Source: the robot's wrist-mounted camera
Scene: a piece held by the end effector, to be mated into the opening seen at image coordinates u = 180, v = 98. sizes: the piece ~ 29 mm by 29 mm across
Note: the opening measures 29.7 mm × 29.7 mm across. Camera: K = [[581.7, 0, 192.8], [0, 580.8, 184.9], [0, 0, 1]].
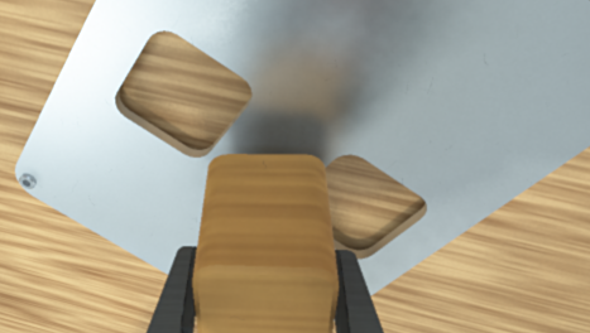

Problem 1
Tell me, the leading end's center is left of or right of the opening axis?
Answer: Right

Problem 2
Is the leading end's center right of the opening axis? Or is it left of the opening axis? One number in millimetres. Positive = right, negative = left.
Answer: 28.8

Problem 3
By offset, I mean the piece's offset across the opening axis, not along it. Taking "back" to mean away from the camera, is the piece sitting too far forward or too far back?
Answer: too far back

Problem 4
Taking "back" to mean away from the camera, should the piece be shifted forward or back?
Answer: forward

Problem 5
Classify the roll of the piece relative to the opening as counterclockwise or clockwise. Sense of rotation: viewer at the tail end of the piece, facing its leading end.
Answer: Counterclockwise
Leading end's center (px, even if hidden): [265, 196]
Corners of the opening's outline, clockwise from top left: [158, 21], [260, 90], [200, 164], [107, 106]
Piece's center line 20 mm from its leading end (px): [264, 252]
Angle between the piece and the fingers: 0°
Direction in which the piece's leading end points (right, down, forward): [0.10, -0.64, 0.77]
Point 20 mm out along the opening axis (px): [159, 142]

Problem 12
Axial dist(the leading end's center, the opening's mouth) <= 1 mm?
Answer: No
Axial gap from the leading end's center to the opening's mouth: 9.6 mm
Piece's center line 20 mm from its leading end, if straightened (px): [253, 250]
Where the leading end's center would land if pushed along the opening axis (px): [270, 174]
